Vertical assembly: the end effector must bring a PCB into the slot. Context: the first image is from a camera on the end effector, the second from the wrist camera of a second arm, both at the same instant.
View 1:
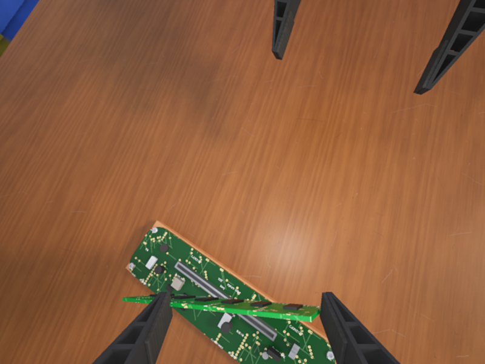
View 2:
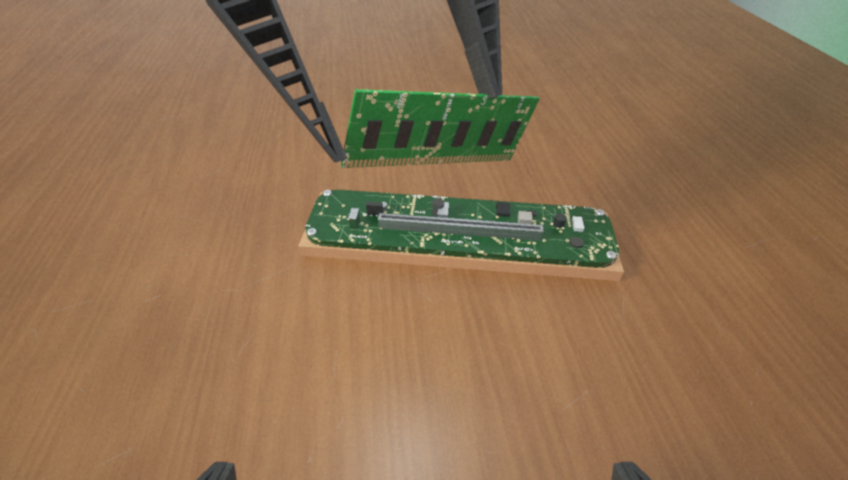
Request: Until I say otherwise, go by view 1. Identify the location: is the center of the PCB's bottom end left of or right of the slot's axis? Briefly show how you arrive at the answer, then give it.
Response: Leading end at (236, 300), slot at (221, 298)
Gap along the axis ≈ 51.3 mm
Pushed straight in, it lands at (250, 286)
Its miss has a component of 29.0 px right
Scale that way ≈ 1.31 px/mm
Offset = 29.0 / 1.31 = 22.1 mm
Answer: right
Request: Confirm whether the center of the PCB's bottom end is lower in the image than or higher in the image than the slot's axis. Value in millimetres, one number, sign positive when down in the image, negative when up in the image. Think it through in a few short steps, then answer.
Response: Leading end at (236, 300), slot at (221, 298)
Gap along the axis ≈ 51.3 mm
Pushed straight in, it lands at (250, 286)
Its miss has a component of 12.5 px up in the image
Scale that way ≈ 1.46 px/mm
Offset = 12.5 / 1.46 = 8.6 mm
Answer: -8.6
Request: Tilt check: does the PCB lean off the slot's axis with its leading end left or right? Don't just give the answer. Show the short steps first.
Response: Leading end at (236, 300)
30 mm back along its center line: (205, 306)
If it were straight, that would be at (220, 316)
The difference has a component of 16.6 px left
At about 2.33 px/mm, that's 16.6 / 2.33 = 7.1 mm
Its tail end leans asin(7.1 / 30) = 14° that way, so its leading end points right
Answer: right
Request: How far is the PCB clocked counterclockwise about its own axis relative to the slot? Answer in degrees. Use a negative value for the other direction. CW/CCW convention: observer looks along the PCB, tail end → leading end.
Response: 31
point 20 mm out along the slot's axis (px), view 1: (213, 304)
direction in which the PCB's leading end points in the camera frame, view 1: [0.40, 0.36, 0.84]
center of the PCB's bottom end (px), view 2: (433, 163)
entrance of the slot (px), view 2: (460, 222)
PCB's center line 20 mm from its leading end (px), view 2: (446, 125)
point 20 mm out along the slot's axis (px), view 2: (462, 194)
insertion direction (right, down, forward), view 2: [-0.01, 0.72, 0.70]
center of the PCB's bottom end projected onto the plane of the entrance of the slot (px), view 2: (431, 243)
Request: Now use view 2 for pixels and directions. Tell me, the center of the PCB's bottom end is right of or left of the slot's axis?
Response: left
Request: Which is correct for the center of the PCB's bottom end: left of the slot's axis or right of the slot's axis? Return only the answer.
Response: left
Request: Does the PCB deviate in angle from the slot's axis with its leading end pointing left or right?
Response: left
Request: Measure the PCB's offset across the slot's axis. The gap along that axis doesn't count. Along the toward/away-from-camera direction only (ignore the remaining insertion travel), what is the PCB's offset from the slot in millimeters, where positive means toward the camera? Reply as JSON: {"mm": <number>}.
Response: {"mm": 18.6}
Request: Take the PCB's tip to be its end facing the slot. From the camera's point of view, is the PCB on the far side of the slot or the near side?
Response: The near side
